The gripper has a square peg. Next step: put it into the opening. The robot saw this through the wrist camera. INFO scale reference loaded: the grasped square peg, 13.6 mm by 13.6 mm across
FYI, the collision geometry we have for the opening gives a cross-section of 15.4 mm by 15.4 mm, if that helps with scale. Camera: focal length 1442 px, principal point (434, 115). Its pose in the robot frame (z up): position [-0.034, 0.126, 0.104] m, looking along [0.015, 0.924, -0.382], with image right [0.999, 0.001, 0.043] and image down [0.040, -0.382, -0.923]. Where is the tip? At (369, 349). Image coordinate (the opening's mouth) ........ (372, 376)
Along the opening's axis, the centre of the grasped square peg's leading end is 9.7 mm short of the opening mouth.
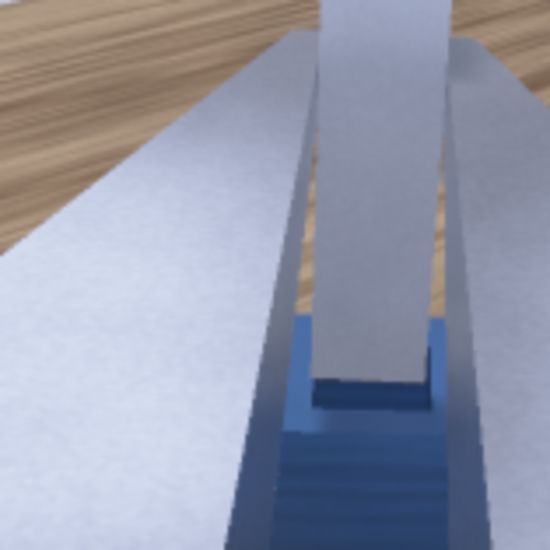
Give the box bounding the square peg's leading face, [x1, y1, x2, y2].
[315, 318, 419, 383]
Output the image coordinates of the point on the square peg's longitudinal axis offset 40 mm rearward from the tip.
(383, 56)
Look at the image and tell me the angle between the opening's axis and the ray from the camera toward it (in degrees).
57 deg
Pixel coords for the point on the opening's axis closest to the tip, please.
(374, 313)
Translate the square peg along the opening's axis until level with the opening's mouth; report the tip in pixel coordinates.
(367, 415)
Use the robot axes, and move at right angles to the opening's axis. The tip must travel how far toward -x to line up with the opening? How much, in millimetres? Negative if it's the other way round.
0
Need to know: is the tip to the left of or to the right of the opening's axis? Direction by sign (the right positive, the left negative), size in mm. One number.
-1
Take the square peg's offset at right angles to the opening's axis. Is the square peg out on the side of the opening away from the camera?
No
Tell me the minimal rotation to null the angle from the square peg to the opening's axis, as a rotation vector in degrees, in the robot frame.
[-5, -1, 0]
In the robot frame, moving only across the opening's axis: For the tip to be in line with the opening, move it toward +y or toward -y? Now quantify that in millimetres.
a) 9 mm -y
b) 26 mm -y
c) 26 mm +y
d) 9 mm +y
d
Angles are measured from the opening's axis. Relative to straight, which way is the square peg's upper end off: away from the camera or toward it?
Its upper end is off toward the camera.
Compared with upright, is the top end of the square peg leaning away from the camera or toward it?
toward
